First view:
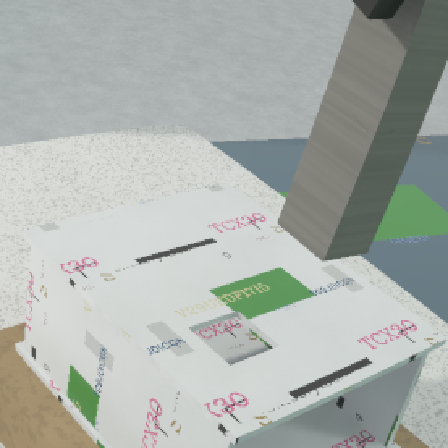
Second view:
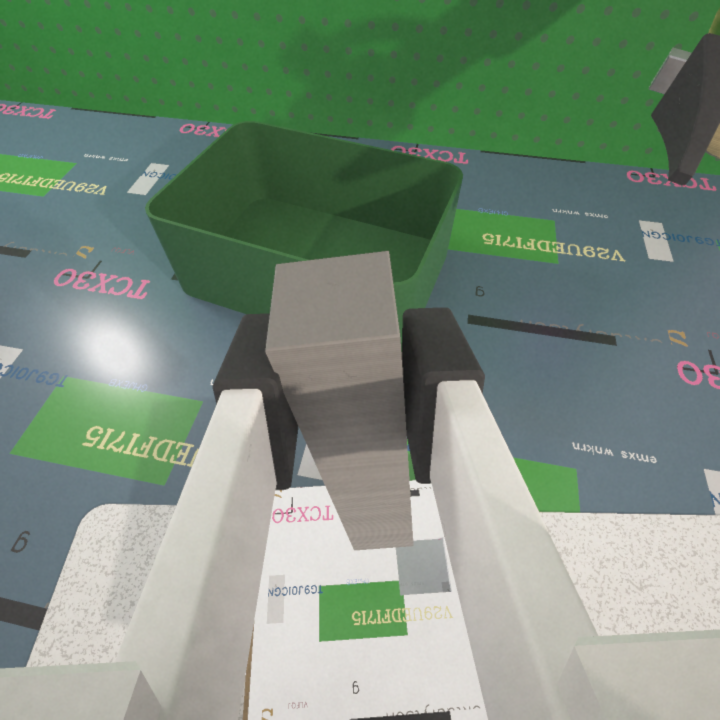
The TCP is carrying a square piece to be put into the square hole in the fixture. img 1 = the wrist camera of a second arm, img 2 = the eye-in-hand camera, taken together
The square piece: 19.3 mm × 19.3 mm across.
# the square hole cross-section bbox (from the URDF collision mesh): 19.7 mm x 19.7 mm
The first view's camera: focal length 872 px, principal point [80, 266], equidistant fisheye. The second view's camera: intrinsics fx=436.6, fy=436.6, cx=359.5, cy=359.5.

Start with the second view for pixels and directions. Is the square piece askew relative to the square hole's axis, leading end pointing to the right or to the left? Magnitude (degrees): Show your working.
Leading end at [381, 518]
50 mm back along its center line: [366, 450]
If it were straight, that would be at [389, 462]
The difference has a component of 23.1 px to the left
At about 4.07 px/mm, that's 23.1 / 4.07 = 5.7 mm
Its top leans asin(5.7 / 50) = 7° that way, so its leading end points to the right
Answer: 7° right

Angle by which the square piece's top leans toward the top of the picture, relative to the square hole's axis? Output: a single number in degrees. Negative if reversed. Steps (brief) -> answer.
Leading end at [381, 518]
50 mm back along its center line: [366, 450]
If it were straight, that would be at [389, 462]
The difference has a component of 12.3 px toward the top of the picture
At about 3.86 px/mm, that's 12.3 / 3.86 = 3.2 mm
Its top leans asin(3.2 / 50) = 4° that way, so its leading end points toward the bottom of the picture
Answer: +4

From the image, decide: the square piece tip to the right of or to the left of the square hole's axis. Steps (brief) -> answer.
Leading end at [381, 518], square hole at [422, 565]
Gap along the axis ≈ 35.0 mm
Pushed straight in, it lands at [378, 542]
Its miss has a component of 43.2 px to the left
Scale that way ≈ 2.52 px/mm
Offset = 43.2 / 2.52 = 17.1 mm
Answer: Left

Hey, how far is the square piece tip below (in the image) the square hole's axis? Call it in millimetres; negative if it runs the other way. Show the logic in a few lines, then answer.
Leading end at [381, 518], square hole at [422, 565]
Gap along the axis ≈ 35.0 mm
Pushed straight in, it lands at [378, 542]
Its miss has a component of 22.9 px toward the top of the picture
Scale that way ≈ 2.71 px/mm
Offset = 22.9 / 2.71 = 8.5 mm
Answer: -8.5
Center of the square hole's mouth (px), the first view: [234, 336]
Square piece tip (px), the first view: [322, 239]
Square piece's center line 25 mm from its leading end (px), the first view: [353, 161]
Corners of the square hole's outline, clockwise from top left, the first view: [187, 327], [237, 310], [279, 345], [230, 365]
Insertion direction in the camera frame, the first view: [-0.09, 0.84, 0.54]
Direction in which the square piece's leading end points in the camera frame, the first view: [-0.22, 0.82, 0.53]
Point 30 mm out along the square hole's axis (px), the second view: [432, 548]
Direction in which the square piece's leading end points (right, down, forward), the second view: [0.11, 0.62, 0.78]
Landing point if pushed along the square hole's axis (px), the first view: [295, 338]

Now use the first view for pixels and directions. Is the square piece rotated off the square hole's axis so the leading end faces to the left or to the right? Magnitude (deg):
7° left
